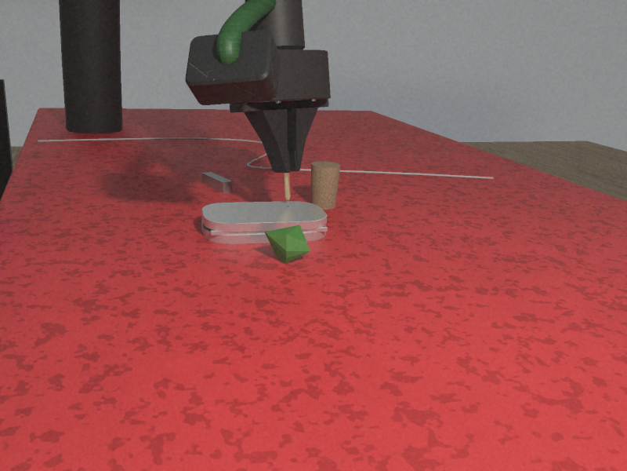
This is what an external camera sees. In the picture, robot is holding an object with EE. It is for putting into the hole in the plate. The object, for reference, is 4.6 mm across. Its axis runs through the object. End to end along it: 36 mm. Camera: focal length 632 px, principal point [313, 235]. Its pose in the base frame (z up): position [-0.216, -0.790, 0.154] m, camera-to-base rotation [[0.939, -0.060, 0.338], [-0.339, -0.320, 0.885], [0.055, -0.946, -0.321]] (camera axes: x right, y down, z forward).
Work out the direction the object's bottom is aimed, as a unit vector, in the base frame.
[0.11, 0.05, -0.99]

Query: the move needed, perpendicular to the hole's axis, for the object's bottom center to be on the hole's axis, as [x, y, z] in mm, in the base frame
[-1.5, -4.1, 0.0]

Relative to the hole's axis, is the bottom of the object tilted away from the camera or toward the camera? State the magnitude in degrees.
Hard to tell from this view: probably between 21.0° toward and 11.0° away. I'd look again from closer, or from another side.

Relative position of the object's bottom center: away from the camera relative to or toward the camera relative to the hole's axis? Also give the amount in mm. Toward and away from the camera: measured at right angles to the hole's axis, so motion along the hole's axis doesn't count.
Can't tell exactly from this view: probably between 3.0 mm toward and 10.0 mm away. A closer look or another angle would help.

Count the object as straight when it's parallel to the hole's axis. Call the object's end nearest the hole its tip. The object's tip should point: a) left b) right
a

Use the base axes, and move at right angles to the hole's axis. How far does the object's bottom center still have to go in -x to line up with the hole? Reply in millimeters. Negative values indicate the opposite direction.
+1.5
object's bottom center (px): [287, 199]
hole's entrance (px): [287, 206]
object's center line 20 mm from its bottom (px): [286, 175]

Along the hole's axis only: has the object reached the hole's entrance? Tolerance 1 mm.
no
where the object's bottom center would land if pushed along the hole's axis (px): [287, 204]
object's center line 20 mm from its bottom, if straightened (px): [288, 174]
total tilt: 7.1°
